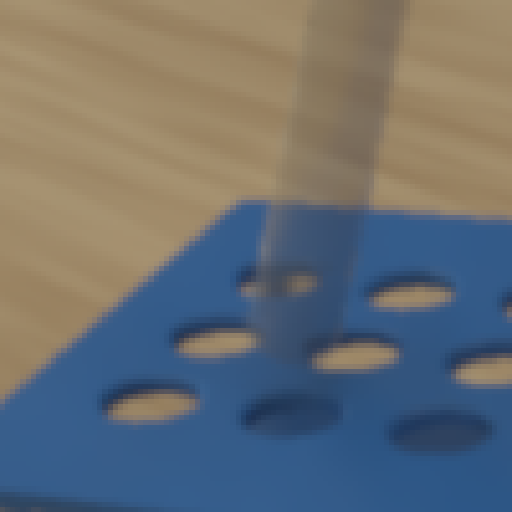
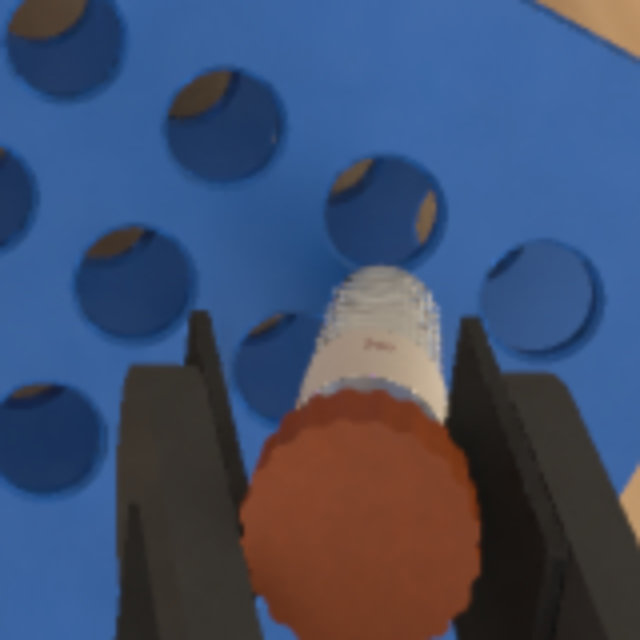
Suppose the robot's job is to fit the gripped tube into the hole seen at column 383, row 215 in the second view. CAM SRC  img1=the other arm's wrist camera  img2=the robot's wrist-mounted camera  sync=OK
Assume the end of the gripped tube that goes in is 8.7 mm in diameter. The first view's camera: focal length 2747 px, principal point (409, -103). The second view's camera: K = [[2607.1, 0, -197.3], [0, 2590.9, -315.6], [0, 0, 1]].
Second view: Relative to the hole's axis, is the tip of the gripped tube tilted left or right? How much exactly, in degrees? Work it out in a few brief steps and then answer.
Tip at (383, 320)
50 mm back along its center line: (372, 416)
If it were straight, that would be at (578, 584)
The difference has a component of 198.0 px left
At about 16.83 px/mm, that's 198.0 / 16.83 = 11.8 mm
Its tail end leans asin(11.8 / 50) = 14° that way, so its tip points right
Final answer: right, 14°

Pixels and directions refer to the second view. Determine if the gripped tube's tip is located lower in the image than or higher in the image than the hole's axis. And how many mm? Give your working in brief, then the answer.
Tip at (383, 320), hole at (383, 215)
Gap along the axis ≈ 3.8 mm
Pushed straight in, it lands at (372, 305)
Its miss has a component of 90.1 px toward the bottom of the picture
Scale that way ≈ 12.28 px/mm
Offset = 90.1 / 12.28 = 7.3 mm
Final answer: lower, 7.3 mm

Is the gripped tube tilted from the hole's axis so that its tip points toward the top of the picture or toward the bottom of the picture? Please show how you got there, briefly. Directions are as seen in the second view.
Tip at (383, 320)
50 mm back along its center line: (372, 416)
If it were straight, that would be at (578, 584)
The difference has a component of 154.3 px toward the top of the picture
At about 16.35 px/mm, that's 154.3 / 16.35 = 9.4 mm
Its tail end leans asin(9.4 / 50) = 11° that way, so its tip points toward the bottom of the picture
Final answer: down

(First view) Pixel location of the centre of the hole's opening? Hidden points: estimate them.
(293, 412)

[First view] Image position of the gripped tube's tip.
(291, 340)

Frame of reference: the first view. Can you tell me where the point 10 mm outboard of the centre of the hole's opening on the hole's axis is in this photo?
(283, 310)

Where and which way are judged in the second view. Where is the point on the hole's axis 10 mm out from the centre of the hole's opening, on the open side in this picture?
(414, 251)

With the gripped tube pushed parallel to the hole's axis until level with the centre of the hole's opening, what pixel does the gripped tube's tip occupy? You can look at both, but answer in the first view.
(295, 377)
